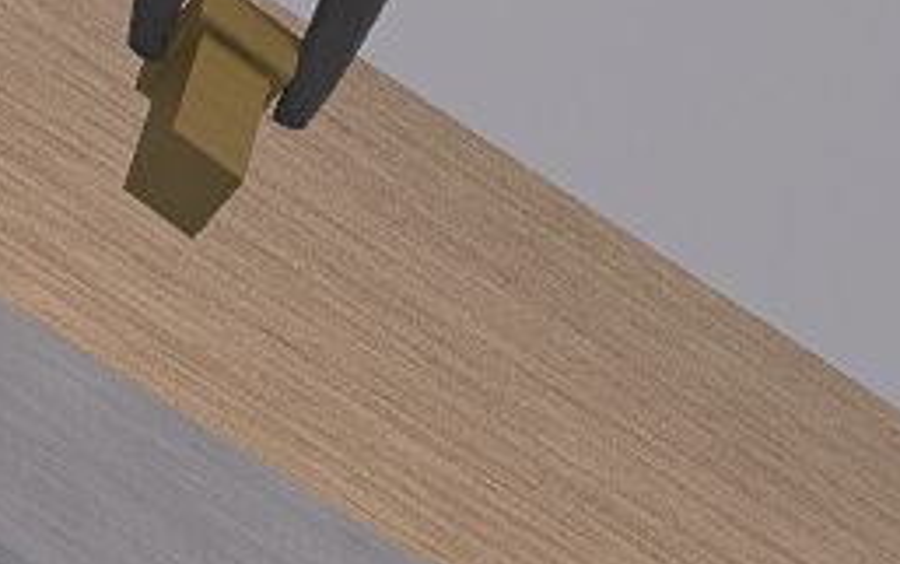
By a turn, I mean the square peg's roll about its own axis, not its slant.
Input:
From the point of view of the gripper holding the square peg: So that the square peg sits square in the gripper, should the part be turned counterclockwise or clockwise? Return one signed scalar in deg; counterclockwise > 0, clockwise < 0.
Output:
-12
